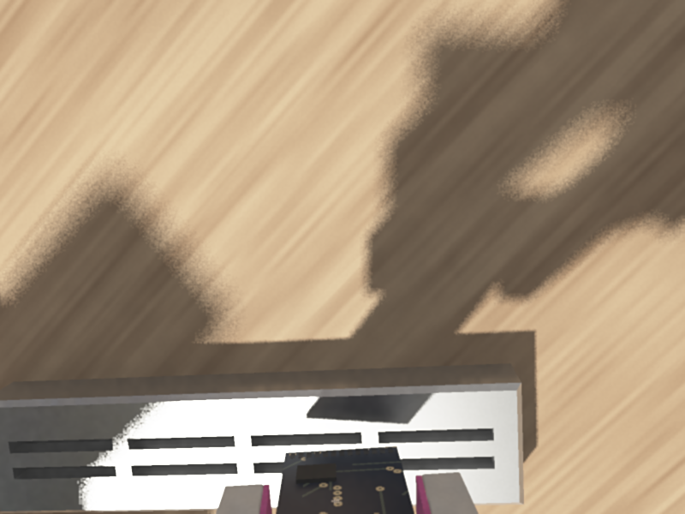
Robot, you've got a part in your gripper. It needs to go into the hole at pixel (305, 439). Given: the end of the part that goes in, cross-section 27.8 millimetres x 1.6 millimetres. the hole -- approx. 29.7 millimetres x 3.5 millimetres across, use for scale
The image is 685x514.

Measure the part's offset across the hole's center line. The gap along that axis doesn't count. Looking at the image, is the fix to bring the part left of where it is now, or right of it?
The fix is to bring it left.
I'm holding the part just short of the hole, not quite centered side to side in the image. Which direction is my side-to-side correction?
Leftward.
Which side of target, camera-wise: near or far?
Near.
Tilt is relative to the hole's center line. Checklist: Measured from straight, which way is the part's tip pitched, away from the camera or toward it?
The tip is pitched 4° away from the camera.
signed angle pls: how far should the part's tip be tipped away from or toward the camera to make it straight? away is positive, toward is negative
-4°
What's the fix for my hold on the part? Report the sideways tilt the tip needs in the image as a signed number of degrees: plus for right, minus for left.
5°
